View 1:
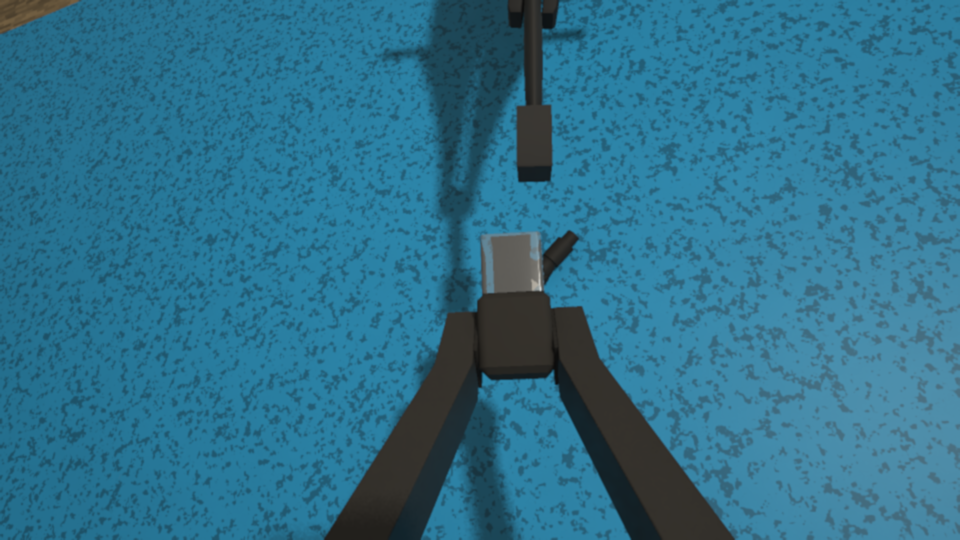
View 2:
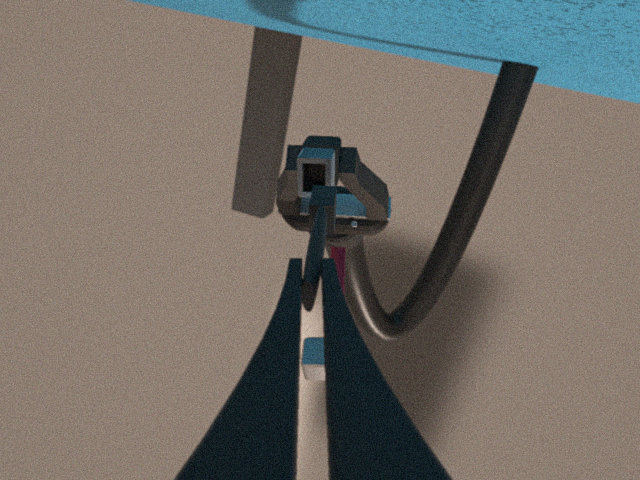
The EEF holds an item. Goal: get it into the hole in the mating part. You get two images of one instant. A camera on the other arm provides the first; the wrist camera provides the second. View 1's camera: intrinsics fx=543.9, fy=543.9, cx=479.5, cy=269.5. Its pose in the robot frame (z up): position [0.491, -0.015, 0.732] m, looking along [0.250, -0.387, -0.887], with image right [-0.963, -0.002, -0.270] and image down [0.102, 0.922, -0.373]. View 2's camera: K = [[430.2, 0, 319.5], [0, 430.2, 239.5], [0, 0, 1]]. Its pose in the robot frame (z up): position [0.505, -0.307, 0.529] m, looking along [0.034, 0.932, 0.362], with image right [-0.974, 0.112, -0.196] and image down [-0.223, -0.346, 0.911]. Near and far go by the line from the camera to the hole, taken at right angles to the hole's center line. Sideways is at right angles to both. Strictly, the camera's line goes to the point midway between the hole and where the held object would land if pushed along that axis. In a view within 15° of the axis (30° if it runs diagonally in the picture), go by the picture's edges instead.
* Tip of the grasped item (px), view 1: [534, 174]
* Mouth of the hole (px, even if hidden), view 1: [511, 244]
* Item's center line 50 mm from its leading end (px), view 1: [533, 32]
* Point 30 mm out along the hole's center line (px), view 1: [506, 157]
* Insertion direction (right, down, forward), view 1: [0.03, 0.96, -0.27]
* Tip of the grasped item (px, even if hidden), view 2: [324, 199]
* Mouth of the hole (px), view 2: [313, 178]
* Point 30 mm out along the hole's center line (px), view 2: [304, 199]
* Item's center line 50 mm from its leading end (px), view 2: [314, 259]
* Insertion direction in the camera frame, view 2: [0.14, -0.46, 0.88]
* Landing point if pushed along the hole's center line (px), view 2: [330, 183]
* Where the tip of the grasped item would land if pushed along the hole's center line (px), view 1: [538, 239]

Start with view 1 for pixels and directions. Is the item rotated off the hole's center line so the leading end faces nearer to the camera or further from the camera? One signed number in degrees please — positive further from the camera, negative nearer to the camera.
5

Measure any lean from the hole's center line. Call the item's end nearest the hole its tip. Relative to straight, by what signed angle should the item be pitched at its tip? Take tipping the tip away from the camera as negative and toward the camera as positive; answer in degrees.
+5°

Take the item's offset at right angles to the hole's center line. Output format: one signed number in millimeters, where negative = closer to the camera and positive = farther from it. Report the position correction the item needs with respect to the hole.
2.4

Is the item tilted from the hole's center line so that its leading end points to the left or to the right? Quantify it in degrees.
Left, 3 deg

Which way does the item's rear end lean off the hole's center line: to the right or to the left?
Right

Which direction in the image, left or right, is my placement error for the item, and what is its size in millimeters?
Right, 8.5 mm

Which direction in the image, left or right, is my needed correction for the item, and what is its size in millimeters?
Left, 8.5 mm

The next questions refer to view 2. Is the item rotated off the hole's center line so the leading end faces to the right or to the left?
Left
